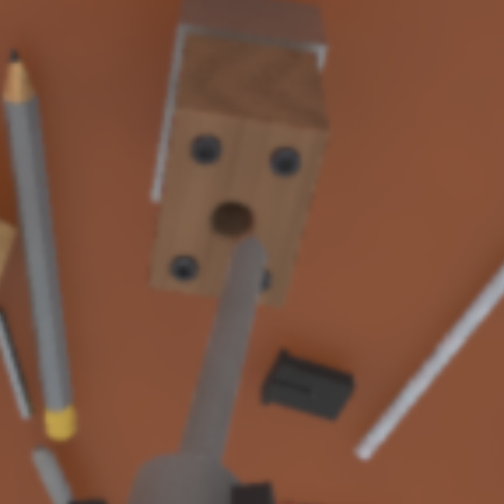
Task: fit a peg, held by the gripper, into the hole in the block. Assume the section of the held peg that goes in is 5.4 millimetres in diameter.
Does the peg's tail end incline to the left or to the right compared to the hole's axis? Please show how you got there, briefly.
Tip at (252, 243)
50 mm back along its center line: (192, 485)
If it were straight, that would be at (255, 483)
The difference has a component of 63.4 px to the left
At about 8.77 px/mm, that's 63.4 / 8.77 = 7.2 mm
Its tail end leans asin(7.2 / 50) = 8° that way, so its tip points to the right
So: Left
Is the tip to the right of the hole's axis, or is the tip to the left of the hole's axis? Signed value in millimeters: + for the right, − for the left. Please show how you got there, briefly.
Tip at (252, 243), hole at (231, 221)
Gap along the axis ≈ 1.1 mm
Pushed straight in, it lands at (252, 239)
Its miss has a component of 21.0 px to the right
Scale that way ≈ 6.41 px/mm
Offset = 21.0 / 6.41 = 3.3 mm
So: 3.3
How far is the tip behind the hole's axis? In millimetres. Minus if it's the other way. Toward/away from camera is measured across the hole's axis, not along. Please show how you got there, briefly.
Tip at (252, 243), hole at (231, 221)
Gap along the axis ≈ 1.1 mm
Pushed straight in, it lands at (252, 239)
Its miss has a component of 17.6 px away from the viewer
Scale that way ≈ 5.39 px/mm
Offset = 17.6 / 5.39 = 3.3 mm
So: 3.3
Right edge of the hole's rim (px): (252, 221)
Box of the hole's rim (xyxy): [210, 203, 252, 239]
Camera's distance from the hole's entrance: 14.9 cm
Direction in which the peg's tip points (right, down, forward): [0.23, -0.58, 0.78]
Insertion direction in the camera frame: [0.09, -0.57, 0.82]
